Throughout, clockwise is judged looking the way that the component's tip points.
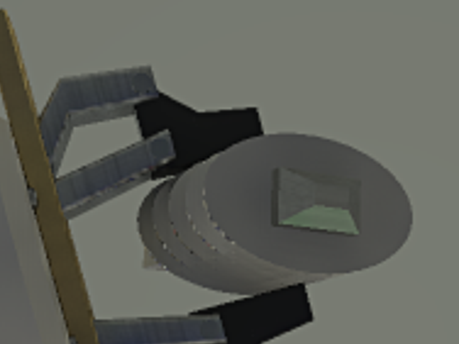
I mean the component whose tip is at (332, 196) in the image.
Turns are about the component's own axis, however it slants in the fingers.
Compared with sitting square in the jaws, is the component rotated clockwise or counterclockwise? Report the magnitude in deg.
counterclockwise, 19 deg
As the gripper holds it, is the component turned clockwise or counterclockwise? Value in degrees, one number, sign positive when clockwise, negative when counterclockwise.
-19
